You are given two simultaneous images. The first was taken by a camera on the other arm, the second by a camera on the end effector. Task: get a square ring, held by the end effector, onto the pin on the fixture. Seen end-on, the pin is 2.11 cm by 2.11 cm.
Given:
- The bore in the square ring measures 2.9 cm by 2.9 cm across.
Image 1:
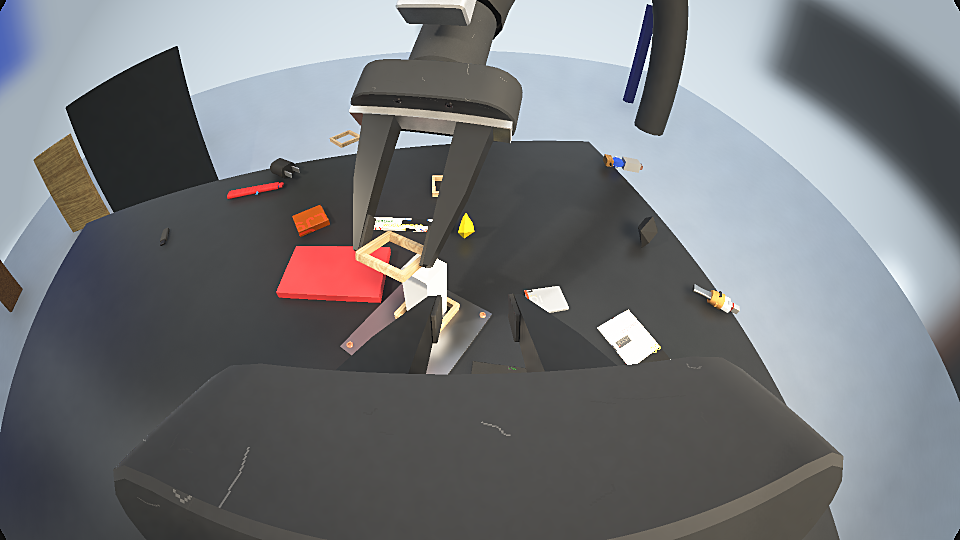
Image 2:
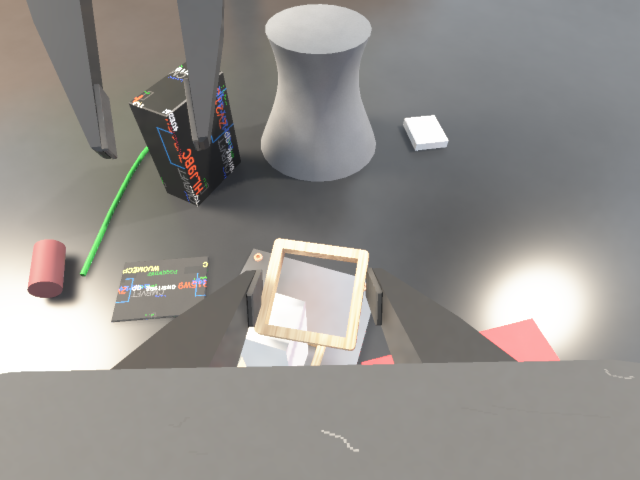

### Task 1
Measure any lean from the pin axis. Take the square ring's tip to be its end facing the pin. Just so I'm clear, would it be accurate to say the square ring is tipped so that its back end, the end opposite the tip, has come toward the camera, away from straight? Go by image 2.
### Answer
Yes
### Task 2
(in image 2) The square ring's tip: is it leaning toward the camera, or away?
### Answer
away
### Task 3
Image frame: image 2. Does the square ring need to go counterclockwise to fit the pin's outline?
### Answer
No
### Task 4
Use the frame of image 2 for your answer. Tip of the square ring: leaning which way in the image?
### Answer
Right
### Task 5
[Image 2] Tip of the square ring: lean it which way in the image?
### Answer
Left
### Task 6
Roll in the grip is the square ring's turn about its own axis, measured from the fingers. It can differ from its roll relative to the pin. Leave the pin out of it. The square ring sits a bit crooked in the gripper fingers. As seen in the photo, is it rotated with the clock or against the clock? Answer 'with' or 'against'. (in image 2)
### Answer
with
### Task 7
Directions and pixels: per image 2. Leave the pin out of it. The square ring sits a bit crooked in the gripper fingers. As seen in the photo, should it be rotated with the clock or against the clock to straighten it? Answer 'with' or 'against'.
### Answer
against
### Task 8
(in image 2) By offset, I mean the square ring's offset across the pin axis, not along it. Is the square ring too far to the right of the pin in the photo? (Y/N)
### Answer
Y
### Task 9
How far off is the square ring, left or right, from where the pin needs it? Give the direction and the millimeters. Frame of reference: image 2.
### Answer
17.5 mm right
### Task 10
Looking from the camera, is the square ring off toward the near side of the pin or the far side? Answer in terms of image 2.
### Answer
Far side
